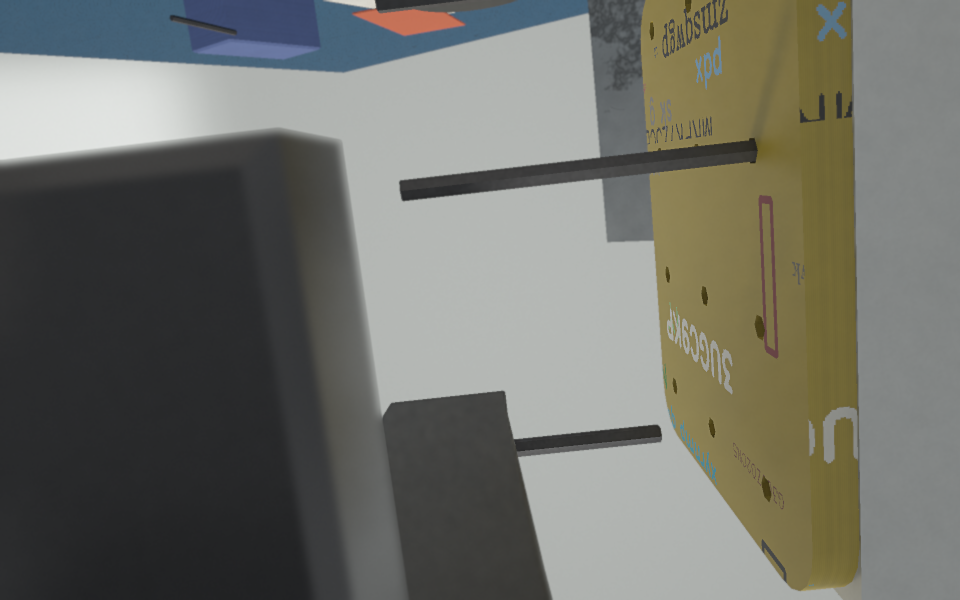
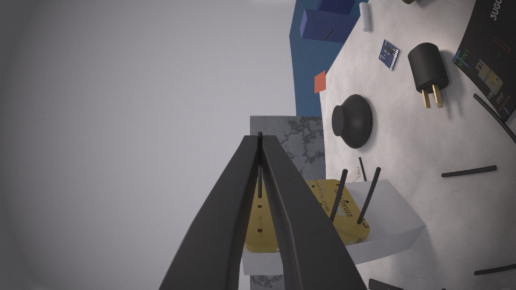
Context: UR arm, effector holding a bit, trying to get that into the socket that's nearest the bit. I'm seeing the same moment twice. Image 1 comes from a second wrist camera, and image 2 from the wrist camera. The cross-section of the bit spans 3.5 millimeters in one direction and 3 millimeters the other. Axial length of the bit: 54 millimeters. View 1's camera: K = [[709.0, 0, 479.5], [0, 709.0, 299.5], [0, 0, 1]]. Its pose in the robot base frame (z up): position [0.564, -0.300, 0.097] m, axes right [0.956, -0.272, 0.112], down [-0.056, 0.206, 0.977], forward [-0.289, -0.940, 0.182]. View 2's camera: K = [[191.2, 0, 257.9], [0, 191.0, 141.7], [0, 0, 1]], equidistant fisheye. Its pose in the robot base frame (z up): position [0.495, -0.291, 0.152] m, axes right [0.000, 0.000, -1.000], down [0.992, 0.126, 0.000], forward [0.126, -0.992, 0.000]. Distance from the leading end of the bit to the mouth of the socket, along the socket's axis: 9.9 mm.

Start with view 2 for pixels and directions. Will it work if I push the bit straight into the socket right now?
Yes. It's lined up and straight, so guide it straight in.
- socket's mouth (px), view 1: (711, 427)
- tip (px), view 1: (660, 433)
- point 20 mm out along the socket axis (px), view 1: (607, 438)
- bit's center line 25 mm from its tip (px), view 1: (530, 446)
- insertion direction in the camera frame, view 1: [0.99, -0.11, -0.02]
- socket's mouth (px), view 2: (259, 206)
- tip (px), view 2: (259, 197)
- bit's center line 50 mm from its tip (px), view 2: (260, 138)
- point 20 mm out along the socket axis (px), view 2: (259, 187)
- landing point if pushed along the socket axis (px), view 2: (259, 206)
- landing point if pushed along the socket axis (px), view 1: (711, 427)
